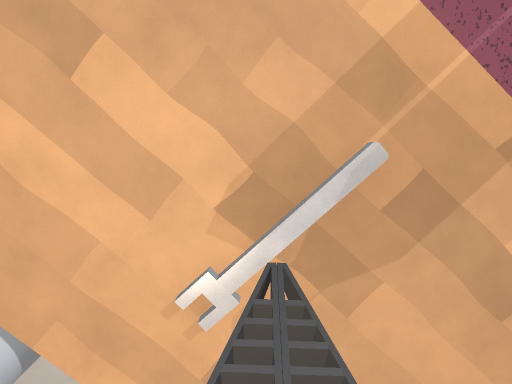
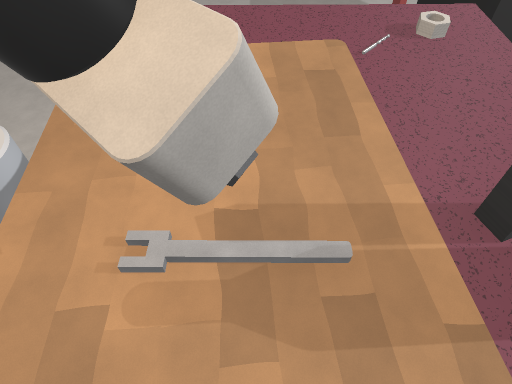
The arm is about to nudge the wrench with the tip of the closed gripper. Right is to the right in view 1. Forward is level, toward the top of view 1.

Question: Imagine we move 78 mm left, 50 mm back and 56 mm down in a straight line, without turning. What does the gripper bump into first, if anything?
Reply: Nothing
